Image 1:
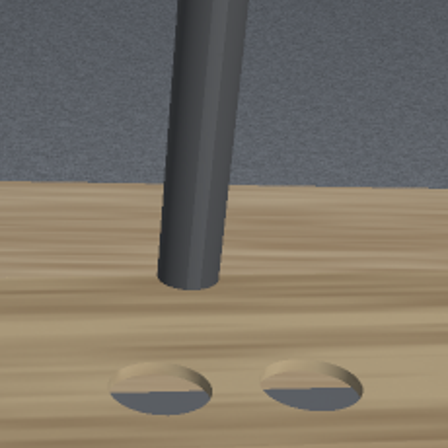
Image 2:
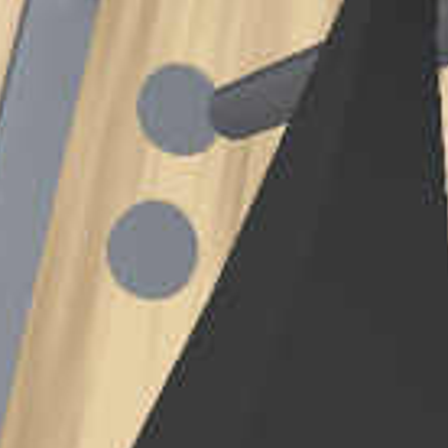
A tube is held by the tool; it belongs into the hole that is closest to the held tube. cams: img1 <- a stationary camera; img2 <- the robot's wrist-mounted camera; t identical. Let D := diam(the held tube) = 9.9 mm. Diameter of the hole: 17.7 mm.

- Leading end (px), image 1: x=187, y=276
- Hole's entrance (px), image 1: x=160, y=387
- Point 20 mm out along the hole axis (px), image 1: x=169, y=278
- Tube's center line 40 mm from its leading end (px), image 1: x=211, y=14
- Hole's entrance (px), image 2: x=183, y=108
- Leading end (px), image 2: x=234, y=111
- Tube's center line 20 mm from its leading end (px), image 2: x=287, y=90
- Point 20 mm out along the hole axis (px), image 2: x=228, y=89
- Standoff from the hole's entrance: 19 mm
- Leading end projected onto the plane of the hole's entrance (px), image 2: x=191, y=128
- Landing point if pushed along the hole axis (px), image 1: x=177, y=380
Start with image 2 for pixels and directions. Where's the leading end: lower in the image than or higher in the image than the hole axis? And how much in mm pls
Lower, 4 mm
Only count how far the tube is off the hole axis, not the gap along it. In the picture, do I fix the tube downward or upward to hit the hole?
Fix it upward in the picture.
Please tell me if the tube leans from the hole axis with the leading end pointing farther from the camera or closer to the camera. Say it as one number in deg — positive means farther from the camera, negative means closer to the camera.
0
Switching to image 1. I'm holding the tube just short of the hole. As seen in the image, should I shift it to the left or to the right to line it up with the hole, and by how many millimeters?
To the left, 3 mm
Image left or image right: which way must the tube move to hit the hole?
Image left
